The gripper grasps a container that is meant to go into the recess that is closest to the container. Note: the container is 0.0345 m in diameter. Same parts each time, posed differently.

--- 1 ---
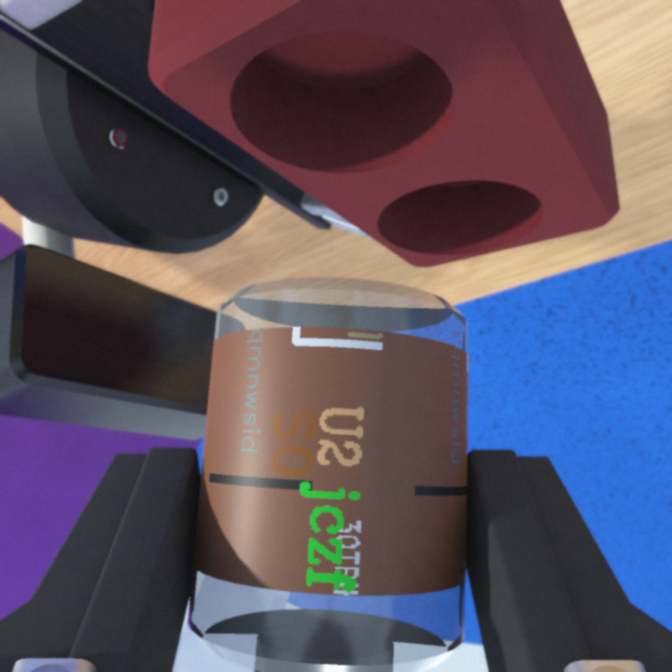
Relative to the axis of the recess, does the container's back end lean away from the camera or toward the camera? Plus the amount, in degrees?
4° away
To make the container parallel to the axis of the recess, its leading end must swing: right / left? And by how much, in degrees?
3° left
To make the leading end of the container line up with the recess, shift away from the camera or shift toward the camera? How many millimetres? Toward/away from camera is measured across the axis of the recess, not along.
4.1 mm away
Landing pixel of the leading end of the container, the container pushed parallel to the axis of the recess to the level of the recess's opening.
(343, 97)
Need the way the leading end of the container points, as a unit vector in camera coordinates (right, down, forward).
[0.05, -0.98, 0.20]

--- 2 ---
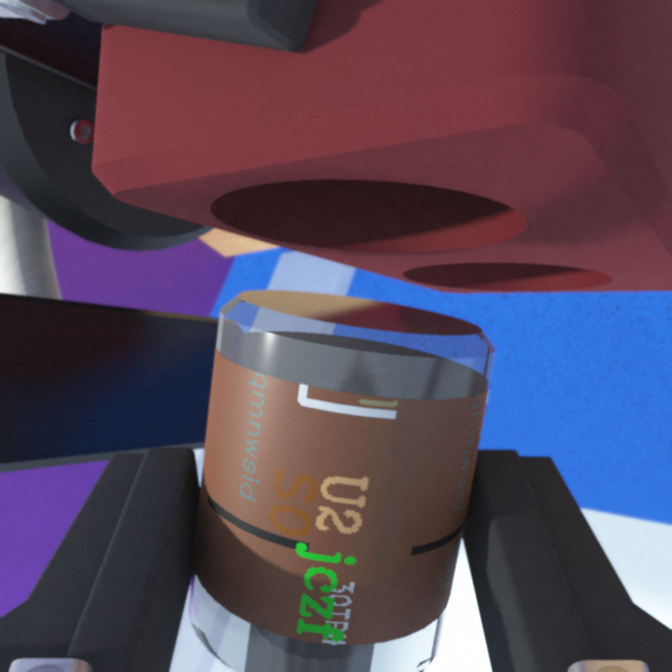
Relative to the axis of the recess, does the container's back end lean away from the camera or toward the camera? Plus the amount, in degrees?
11° away
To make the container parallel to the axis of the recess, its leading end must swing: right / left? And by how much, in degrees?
5° left
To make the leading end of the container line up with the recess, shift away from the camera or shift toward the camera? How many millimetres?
5.6 mm toward
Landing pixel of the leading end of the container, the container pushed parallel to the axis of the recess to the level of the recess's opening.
(364, 234)
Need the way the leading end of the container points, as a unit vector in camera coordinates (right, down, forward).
[0.14, -0.98, -0.16]
